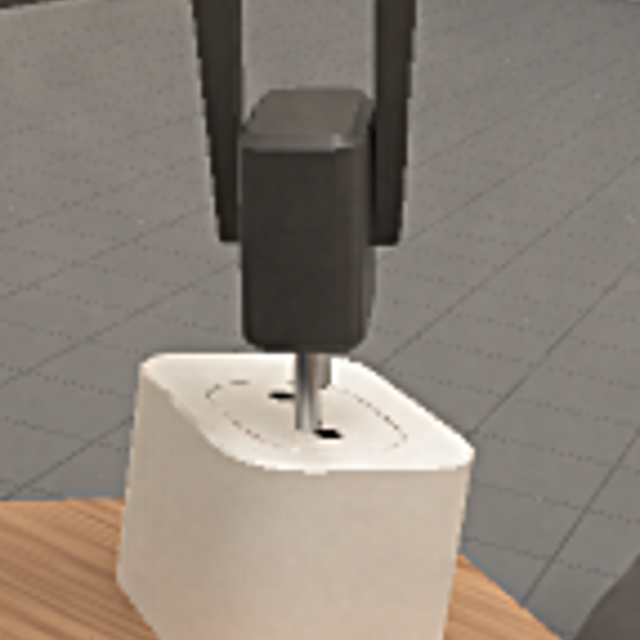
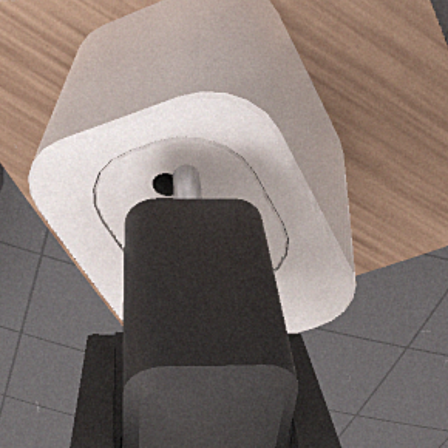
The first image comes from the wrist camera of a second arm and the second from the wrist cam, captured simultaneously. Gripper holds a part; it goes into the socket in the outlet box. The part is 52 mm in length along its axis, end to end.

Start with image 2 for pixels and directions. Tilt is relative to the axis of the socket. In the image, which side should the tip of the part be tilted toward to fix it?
Right

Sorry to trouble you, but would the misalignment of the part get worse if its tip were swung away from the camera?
Yes

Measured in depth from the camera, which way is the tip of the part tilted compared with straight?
Away from the camera

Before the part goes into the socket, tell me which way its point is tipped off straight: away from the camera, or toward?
Away

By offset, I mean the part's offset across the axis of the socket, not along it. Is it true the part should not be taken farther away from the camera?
No

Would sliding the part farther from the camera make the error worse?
No

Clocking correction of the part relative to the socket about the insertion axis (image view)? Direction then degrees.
CCW 29 deg

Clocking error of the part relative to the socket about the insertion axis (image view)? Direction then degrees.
CW 29 deg

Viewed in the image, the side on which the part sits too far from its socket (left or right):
Left
